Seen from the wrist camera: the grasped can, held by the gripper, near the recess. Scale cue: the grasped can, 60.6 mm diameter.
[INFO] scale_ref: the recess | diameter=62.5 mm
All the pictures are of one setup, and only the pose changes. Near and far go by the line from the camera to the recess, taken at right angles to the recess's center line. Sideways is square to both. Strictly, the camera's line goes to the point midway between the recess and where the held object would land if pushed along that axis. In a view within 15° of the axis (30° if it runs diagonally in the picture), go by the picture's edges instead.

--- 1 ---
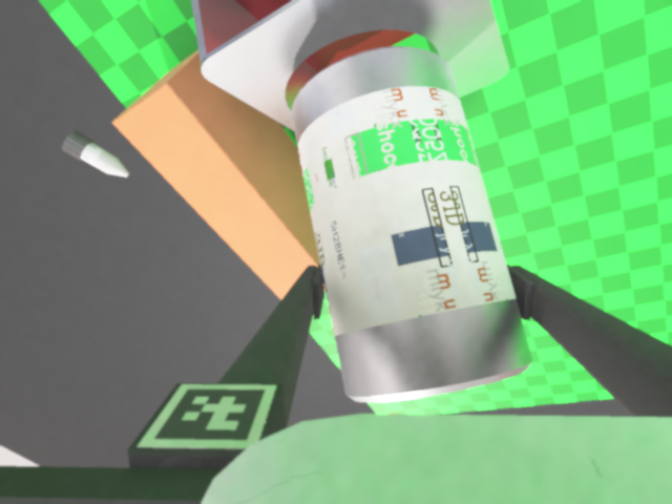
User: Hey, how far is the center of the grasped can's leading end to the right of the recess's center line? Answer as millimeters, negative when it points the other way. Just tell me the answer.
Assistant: 2.0

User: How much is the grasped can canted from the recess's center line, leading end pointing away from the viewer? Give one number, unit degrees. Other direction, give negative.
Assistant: 0

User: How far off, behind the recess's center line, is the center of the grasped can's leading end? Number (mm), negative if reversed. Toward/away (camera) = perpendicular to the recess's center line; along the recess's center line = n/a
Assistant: -8.4
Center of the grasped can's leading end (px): (370, 97)
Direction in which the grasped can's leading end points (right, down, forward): [-0.19, -0.96, 0.20]

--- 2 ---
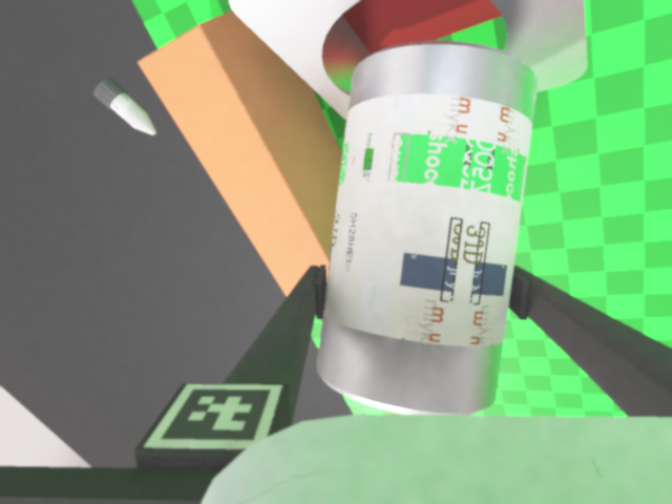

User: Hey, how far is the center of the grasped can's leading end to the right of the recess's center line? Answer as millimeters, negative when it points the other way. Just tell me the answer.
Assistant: 9.7

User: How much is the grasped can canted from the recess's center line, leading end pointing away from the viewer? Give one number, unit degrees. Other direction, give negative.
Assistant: -14
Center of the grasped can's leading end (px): (441, 79)
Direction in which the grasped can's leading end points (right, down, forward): [0.12, -0.99, -0.02]

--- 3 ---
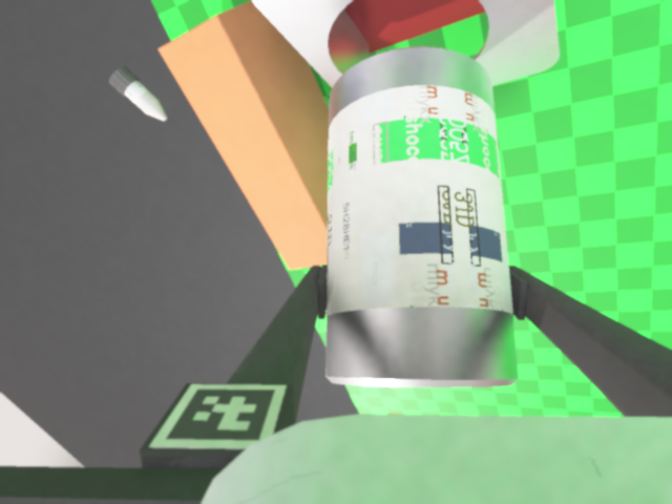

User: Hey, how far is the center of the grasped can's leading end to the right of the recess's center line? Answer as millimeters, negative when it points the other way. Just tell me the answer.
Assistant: 0.0

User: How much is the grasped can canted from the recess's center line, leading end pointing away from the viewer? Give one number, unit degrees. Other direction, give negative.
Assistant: 0

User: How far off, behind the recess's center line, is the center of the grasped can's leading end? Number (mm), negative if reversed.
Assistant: 0.0
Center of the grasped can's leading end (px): (408, 97)
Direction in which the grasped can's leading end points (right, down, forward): [0.01, -0.97, 0.25]

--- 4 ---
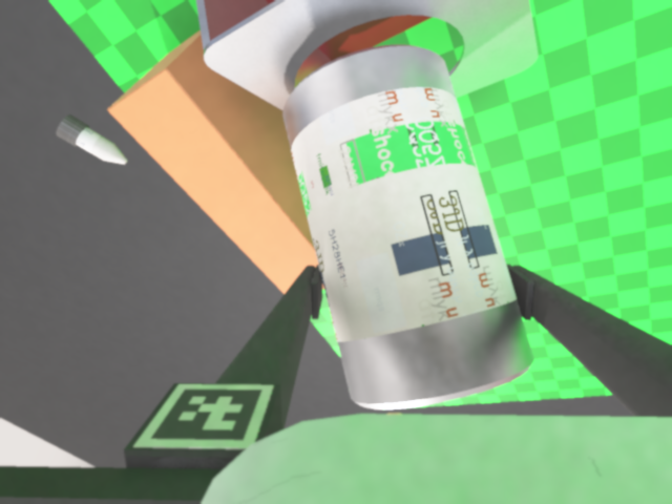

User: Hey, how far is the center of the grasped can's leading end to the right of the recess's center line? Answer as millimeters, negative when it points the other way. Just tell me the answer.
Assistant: -7.0

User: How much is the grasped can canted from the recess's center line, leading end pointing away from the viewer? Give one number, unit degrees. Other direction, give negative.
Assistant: -2
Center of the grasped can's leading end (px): (363, 94)
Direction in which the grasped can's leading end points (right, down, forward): [-0.24, -0.96, 0.14]

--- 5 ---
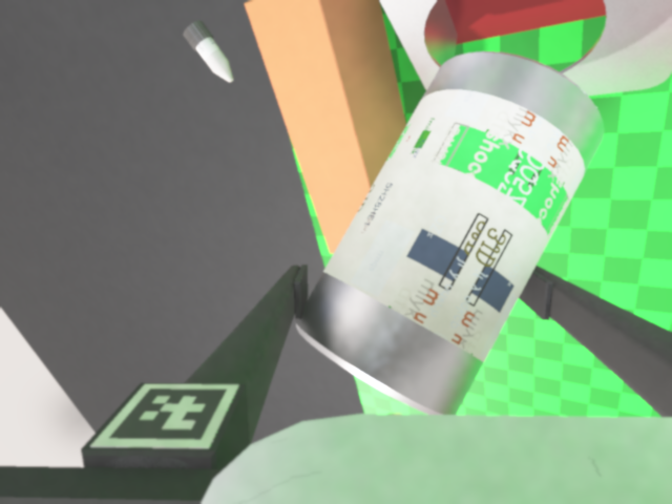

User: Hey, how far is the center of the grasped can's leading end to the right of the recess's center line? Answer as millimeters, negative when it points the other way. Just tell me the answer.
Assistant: 5.0

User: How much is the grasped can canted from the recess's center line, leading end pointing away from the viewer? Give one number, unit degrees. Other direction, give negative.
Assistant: -2
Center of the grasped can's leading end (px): (514, 108)
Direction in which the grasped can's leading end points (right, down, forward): [0.49, -0.87, 0.07]

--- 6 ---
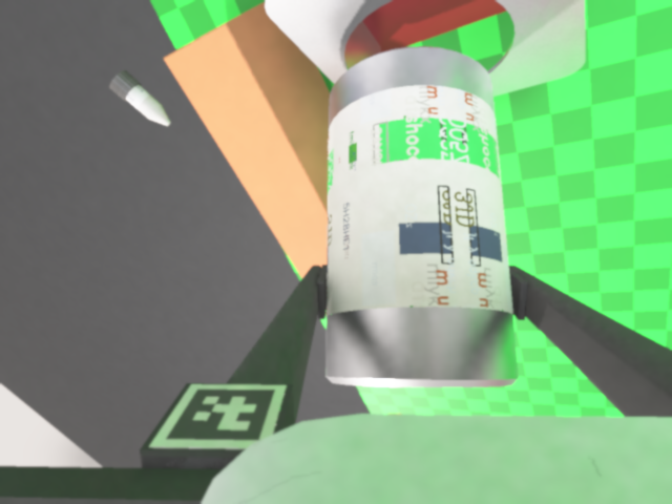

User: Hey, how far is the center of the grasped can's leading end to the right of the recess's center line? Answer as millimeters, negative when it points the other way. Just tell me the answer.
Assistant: -7.8

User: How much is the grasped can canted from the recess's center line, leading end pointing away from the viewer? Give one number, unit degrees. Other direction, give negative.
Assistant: 2

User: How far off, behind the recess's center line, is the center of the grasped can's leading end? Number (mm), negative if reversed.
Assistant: 3.5
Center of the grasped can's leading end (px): (408, 97)
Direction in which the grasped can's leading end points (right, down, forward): [0.01, -0.97, 0.25]

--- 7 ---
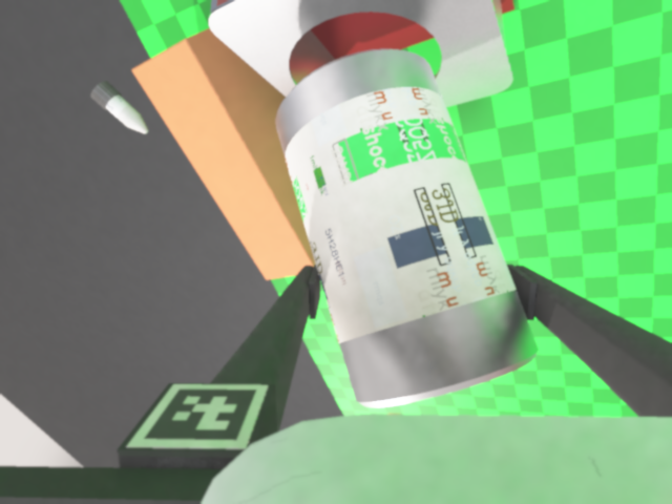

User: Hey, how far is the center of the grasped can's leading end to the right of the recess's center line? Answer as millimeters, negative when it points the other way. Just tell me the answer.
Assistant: -4.7

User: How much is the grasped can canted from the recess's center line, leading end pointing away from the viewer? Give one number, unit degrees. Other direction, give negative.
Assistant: -3

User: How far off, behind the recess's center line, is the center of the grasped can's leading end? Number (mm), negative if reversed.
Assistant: -11.5
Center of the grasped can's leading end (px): (352, 101)
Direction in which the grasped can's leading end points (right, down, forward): [-0.28, -0.94, 0.20]

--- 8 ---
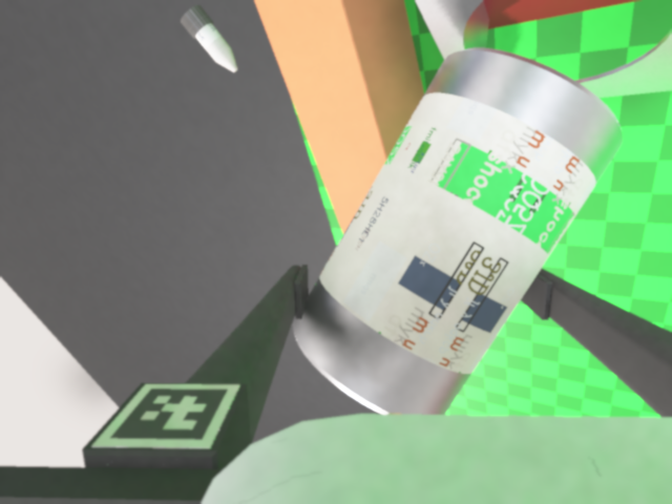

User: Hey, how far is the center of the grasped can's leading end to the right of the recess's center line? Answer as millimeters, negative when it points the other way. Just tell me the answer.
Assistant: -7.6

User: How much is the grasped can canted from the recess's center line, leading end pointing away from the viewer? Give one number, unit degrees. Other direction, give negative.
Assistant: -6
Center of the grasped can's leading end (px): (529, 100)
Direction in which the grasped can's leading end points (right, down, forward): [0.50, -0.86, -0.14]
